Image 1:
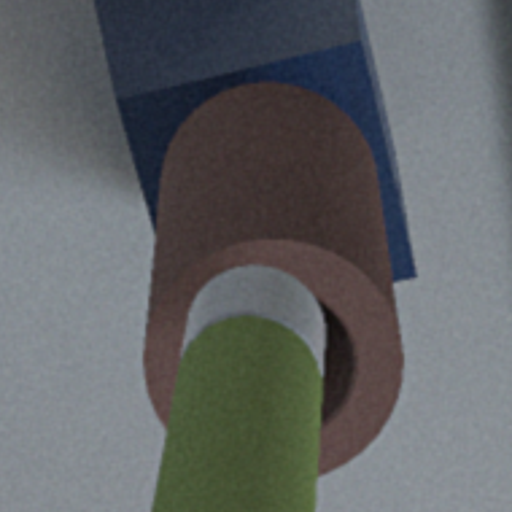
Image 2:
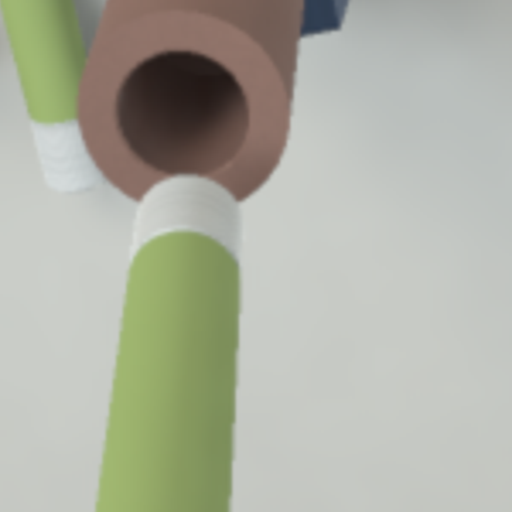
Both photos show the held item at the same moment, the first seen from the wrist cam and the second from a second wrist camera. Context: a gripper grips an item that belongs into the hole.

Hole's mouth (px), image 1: (273, 364)
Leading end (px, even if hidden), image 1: (256, 327)
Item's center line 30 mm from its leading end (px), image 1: (239, 467)
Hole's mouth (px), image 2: (183, 116)
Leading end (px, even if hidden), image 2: (190, 221)
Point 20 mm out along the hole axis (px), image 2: (165, 199)
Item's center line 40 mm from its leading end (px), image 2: (171, 427)
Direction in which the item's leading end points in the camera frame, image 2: [0.00, -0.66, 0.75]
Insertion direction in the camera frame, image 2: [0.04, -0.65, 0.76]
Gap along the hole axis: 10 mm
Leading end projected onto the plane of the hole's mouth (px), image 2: (198, 179)
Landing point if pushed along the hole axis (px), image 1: (256, 287)

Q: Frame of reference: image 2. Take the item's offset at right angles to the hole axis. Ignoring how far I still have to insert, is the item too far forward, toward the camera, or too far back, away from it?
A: It's too far back.

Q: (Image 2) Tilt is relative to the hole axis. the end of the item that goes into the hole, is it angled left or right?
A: left
